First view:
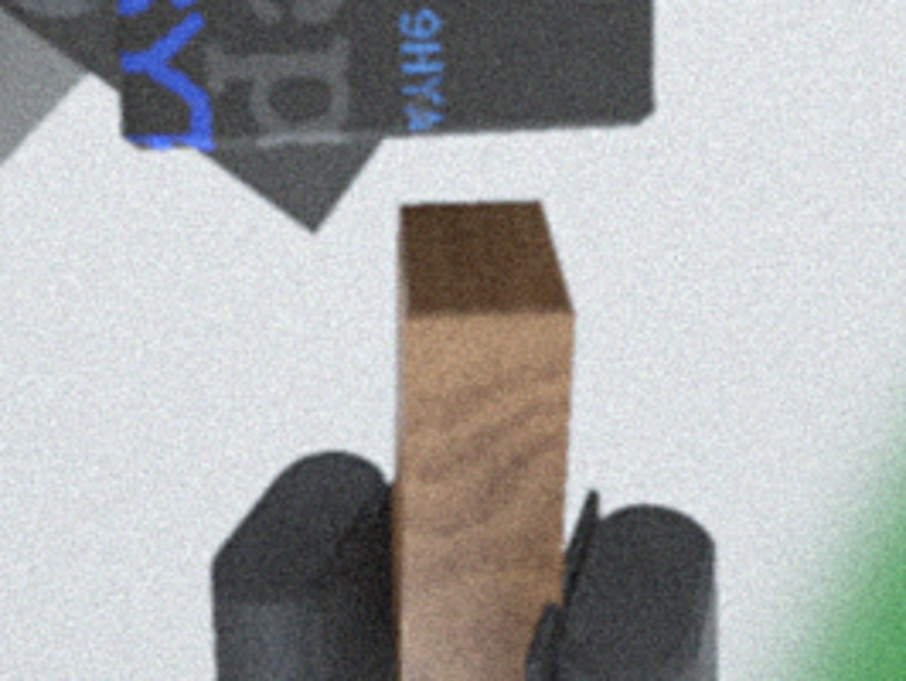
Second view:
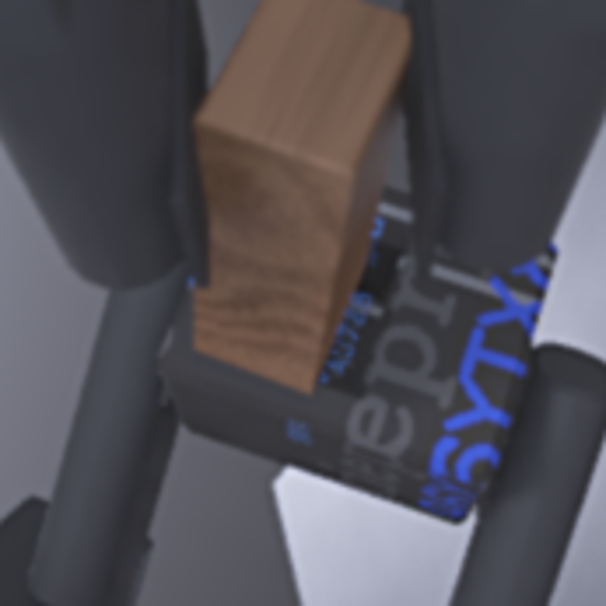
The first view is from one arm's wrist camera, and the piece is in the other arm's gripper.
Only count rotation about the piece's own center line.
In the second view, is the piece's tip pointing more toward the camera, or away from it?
away
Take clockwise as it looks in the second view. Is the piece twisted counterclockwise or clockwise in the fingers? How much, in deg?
clockwise, 23 degrees
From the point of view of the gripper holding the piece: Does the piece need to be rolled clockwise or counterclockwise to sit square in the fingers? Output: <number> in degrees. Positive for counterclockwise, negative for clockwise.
+23
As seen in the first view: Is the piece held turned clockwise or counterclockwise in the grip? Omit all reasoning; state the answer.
counterclockwise
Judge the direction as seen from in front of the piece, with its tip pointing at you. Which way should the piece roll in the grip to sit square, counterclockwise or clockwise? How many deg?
clockwise, 23 degrees
